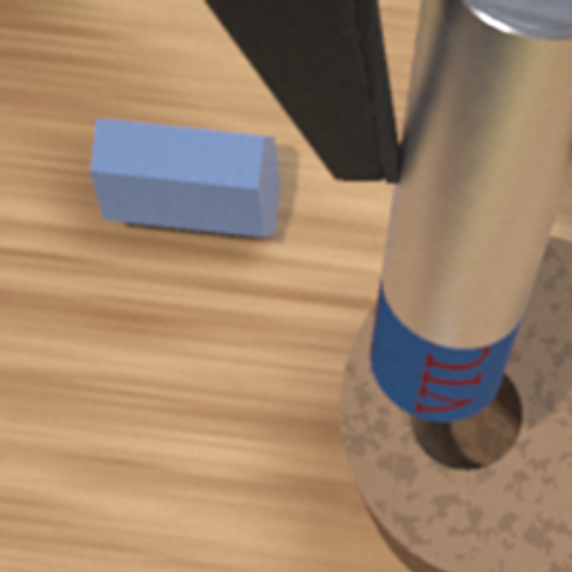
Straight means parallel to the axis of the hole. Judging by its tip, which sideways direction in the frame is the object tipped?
Left

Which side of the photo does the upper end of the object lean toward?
The right.

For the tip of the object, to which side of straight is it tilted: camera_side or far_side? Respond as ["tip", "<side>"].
["tip", "camera_side"]

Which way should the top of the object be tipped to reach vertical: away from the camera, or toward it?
toward

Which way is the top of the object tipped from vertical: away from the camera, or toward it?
away

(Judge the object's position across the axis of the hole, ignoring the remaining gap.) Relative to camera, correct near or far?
Far

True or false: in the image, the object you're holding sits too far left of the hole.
True
